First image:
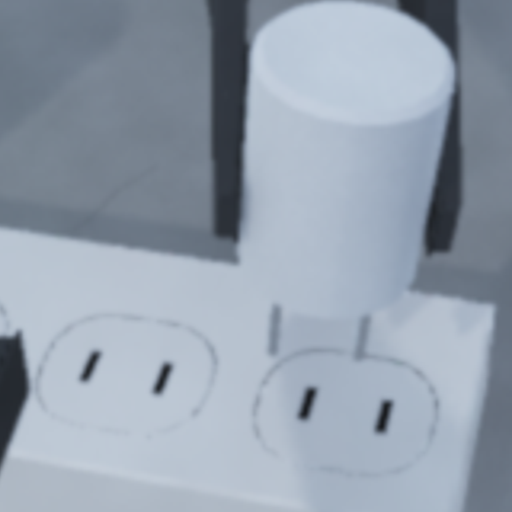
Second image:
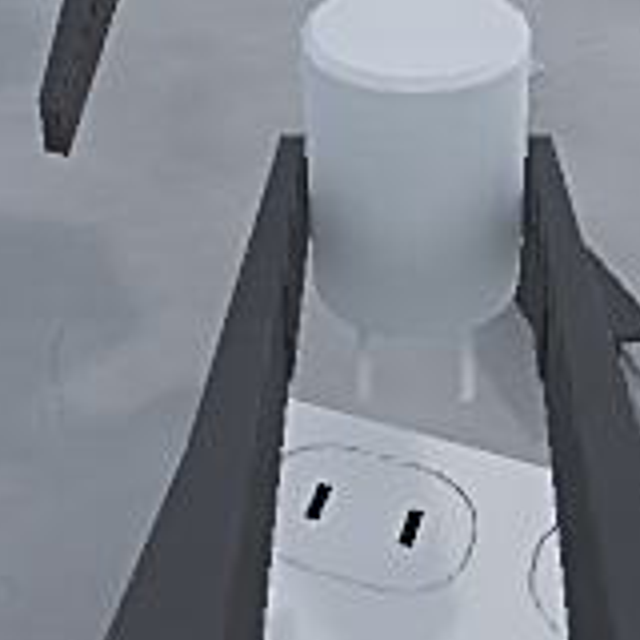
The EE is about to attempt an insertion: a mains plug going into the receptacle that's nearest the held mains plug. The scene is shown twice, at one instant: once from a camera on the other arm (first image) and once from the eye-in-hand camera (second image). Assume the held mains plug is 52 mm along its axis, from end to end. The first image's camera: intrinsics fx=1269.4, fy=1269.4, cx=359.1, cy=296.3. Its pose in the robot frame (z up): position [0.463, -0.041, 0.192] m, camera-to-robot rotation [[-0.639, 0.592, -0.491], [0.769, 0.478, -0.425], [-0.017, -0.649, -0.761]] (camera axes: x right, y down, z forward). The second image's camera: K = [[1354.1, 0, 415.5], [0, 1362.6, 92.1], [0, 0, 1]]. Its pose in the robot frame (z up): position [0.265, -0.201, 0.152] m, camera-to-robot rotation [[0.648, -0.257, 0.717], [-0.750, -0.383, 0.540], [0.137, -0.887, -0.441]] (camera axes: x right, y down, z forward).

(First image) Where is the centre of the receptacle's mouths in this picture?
[345, 410]
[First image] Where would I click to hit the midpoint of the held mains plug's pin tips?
[315, 344]
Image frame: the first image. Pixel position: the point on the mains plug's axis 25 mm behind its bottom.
[332, 218]
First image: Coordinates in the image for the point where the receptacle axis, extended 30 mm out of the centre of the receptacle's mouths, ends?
[340, 289]
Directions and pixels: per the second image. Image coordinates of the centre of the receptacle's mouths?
[364, 514]
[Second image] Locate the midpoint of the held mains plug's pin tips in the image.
[416, 384]
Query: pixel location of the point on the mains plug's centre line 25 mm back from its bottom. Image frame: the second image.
[416, 224]
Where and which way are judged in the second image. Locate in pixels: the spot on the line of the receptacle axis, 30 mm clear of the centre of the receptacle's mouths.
[394, 328]
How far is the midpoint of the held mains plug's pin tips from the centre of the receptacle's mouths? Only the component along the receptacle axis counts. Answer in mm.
20.1 mm
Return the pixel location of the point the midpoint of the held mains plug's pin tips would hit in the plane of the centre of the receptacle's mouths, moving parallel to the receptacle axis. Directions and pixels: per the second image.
[395, 505]
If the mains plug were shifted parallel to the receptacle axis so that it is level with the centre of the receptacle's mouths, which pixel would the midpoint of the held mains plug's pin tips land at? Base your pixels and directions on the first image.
[320, 422]
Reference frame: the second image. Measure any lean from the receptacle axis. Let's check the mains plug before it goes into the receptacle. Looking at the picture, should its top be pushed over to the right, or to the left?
Right
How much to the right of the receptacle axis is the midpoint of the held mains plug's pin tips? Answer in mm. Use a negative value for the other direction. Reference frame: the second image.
3.8
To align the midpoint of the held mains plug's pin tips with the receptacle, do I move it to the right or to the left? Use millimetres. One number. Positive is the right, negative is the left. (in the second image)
-3.8
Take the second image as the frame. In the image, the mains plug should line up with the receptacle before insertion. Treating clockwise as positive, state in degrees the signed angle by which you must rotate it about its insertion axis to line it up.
+14°
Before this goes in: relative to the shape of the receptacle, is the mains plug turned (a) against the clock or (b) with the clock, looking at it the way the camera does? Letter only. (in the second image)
a
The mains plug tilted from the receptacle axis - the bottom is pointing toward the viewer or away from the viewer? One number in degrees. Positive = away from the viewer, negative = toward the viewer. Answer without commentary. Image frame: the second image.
5
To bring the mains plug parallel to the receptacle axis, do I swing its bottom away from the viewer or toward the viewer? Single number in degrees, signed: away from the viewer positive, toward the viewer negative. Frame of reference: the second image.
-5
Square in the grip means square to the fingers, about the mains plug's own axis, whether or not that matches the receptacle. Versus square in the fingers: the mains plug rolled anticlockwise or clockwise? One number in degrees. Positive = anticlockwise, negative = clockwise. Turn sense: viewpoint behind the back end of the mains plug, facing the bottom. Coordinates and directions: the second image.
0
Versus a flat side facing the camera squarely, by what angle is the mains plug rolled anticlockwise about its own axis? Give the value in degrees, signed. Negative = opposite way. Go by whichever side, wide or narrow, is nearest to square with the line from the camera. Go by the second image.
0
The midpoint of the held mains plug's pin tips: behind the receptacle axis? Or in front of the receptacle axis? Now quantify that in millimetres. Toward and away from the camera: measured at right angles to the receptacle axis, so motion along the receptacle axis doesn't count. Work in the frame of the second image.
Behind, 2.6 mm
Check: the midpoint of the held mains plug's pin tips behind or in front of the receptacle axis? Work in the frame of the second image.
Behind
